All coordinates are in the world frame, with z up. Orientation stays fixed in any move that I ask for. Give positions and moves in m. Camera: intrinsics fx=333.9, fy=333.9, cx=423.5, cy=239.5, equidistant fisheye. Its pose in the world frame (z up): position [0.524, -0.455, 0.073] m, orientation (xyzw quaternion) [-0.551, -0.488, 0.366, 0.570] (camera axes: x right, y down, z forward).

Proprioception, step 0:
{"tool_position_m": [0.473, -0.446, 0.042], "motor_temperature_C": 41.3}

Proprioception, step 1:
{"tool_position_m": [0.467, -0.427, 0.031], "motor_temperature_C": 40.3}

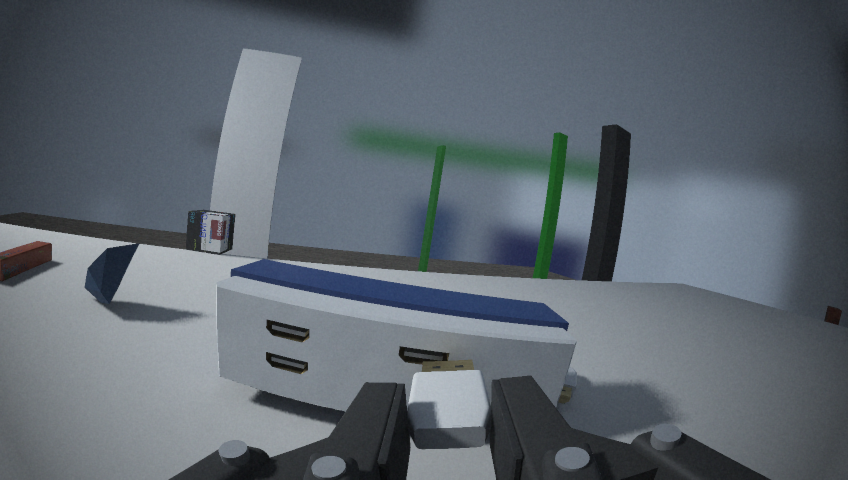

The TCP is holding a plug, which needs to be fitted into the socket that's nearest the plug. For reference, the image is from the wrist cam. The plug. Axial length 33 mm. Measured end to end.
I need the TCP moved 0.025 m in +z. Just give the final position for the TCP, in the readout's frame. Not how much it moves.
[0.467, -0.427, 0.056]
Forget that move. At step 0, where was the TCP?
[0.473, -0.446, 0.042]
